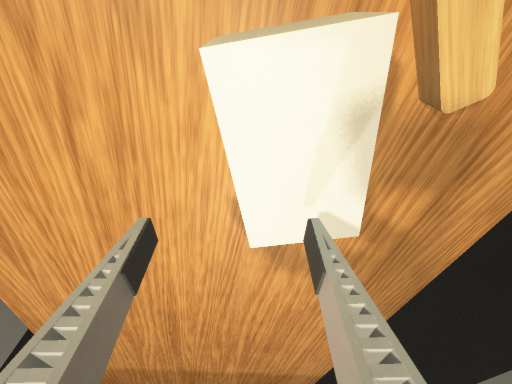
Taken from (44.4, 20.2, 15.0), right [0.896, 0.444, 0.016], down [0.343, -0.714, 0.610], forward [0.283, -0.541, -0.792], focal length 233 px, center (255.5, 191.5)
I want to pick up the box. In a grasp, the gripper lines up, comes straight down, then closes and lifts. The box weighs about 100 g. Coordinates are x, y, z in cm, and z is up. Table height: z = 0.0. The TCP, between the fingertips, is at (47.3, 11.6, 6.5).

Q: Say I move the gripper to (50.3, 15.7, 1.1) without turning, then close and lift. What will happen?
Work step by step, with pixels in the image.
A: Open fingertips: (242, 141) and (363, 143)
Their height above the table: 1.1 cm
Way in: a finger hits the box at (238, 187).
Answer: A finger hits the box on the way in.

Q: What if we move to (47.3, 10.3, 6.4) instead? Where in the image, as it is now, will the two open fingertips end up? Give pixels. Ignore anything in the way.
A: (150, 243) and (291, 244)

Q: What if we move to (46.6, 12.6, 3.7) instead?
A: (160, 180) and (295, 181)

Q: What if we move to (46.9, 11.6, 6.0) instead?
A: (150, 220) and (297, 220)

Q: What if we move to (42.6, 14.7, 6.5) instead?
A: (50, 144) and (250, 147)
